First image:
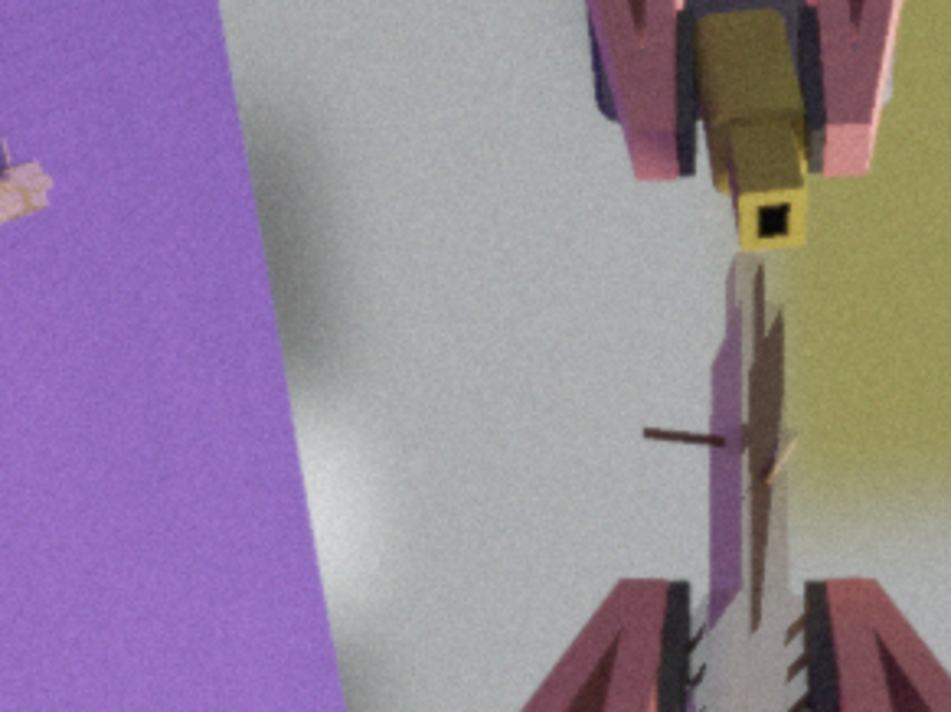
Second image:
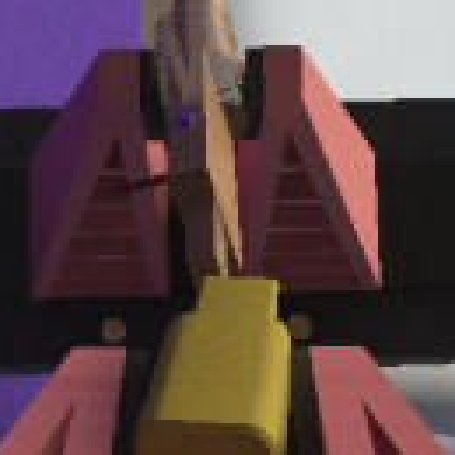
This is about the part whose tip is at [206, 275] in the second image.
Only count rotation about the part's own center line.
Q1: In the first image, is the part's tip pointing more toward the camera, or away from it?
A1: away
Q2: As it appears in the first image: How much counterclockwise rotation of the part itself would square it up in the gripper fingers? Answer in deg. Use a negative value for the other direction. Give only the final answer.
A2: 15
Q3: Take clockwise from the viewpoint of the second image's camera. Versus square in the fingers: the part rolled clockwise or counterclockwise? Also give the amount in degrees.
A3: counterclockwise, 15 deg
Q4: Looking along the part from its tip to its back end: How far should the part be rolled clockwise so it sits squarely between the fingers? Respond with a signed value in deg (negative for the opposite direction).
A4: 15
